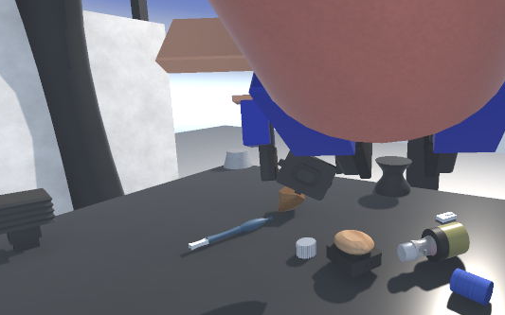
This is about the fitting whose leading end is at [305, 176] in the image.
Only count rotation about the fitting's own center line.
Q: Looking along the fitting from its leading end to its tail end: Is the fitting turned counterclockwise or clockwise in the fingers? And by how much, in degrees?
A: Clockwise, 30.9°
